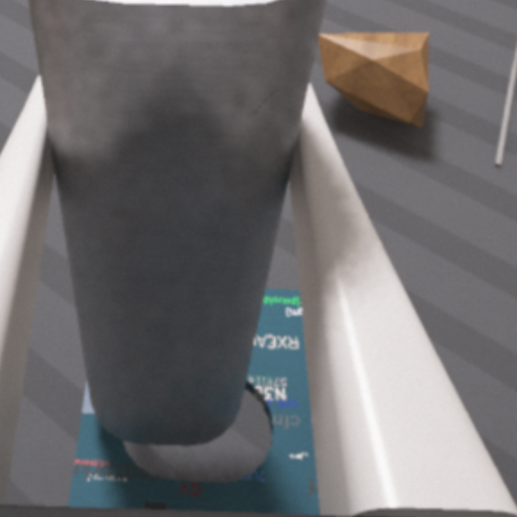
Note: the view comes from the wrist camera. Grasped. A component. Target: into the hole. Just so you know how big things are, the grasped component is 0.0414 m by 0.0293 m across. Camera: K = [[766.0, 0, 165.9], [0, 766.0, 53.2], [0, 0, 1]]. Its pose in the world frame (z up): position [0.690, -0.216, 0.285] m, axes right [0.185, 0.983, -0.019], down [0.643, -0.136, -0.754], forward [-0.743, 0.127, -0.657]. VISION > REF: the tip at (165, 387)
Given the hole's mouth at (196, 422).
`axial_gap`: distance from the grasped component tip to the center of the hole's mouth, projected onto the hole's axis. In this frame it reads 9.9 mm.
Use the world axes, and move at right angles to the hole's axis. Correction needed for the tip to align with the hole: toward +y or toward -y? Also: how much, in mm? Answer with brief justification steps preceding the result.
Move to the right ≈ 8.2 mm, along [0.19, 0.98, 0.00]
Move further from the camera ≈ -5.2 mm, along [-0.98, 0.19, 0.00]
y: 8.2 × 0.98 + -5.2 × 0.19 = 7.0 mm
=> +y, 7.0 mm
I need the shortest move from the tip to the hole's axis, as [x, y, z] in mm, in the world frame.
[6.6, 7.1, 0.0]
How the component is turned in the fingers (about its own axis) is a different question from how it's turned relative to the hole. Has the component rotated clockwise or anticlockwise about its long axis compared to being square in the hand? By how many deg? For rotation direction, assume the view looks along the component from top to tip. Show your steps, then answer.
Across its tip, its midline runs from (90, 385) to (241, 389)
Square in the fingers, that would run from (90, 385) to (241, 389)
So it's rolled about 0°
=> 0°
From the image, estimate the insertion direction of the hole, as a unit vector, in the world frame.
[0.00, 0.00, -1.00]
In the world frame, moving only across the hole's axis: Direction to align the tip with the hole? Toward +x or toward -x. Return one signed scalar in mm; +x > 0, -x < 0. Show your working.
Move to the right ≈ 8.2 mm, along [0.19, 0.98, 0.00]
Move further from the camera ≈ -5.2 mm, along [-0.98, 0.19, 0.00]
x: 8.2 × 0.19 + -5.2 × -0.98 = 6.7 mm
=> 6.7
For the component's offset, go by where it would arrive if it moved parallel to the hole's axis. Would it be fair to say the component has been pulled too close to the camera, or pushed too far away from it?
pushed
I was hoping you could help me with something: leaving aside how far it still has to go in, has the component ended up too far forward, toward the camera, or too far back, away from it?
back
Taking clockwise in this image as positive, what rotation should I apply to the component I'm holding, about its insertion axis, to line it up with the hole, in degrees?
+2°
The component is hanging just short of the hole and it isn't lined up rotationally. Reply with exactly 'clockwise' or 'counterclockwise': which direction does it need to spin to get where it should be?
clockwise
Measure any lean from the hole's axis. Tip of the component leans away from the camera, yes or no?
Yes
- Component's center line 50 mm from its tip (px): (168, 299)
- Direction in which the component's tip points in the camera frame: [-0.01, 0.70, 0.71]
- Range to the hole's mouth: 23.3 cm
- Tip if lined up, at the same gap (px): (196, 406)
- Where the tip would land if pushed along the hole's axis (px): (166, 403)
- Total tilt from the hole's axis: 4°
